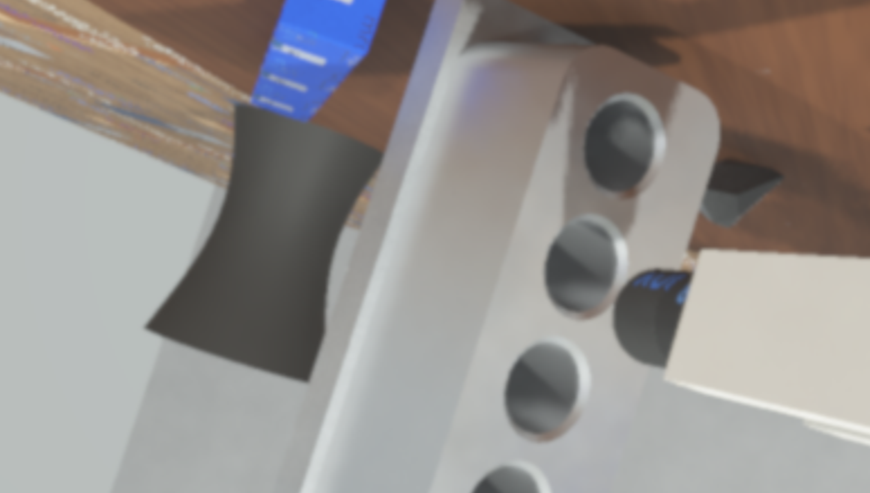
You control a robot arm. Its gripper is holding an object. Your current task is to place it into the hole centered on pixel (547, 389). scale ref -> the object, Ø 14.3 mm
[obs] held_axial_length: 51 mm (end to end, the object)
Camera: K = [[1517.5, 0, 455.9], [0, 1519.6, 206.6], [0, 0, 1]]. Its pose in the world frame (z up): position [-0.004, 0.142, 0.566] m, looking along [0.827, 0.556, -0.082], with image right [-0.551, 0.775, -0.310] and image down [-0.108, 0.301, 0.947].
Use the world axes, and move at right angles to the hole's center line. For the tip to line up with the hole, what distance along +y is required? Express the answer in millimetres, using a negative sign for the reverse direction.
3.2

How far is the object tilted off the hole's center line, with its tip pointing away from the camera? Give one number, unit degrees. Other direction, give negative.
16

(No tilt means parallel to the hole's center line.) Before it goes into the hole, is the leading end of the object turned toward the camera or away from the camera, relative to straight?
away

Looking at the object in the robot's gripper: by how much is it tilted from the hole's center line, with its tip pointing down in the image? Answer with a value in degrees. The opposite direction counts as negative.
2

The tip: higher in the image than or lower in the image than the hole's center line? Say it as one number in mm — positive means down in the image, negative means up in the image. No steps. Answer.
-15.4

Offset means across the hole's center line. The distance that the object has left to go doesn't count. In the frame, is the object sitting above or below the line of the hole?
Above

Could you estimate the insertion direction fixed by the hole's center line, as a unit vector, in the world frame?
[1.00, 0.00, 0.00]

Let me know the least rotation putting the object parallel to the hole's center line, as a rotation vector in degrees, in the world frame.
[0, 1, -16]

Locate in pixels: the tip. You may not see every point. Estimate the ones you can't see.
[655, 316]

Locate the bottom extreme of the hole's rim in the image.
[534, 435]

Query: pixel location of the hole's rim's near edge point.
[511, 379]

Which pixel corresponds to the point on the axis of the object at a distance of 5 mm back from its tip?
[671, 319]

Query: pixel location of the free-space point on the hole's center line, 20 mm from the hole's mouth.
[628, 417]

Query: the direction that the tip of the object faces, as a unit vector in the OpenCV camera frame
[-0.32, 0.00, 0.95]

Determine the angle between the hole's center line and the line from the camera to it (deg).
39°

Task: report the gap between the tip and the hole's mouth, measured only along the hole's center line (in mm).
22.6 mm

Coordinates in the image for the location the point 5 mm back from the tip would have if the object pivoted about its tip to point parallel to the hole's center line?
[678, 322]

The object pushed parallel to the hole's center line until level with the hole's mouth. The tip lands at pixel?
[562, 292]
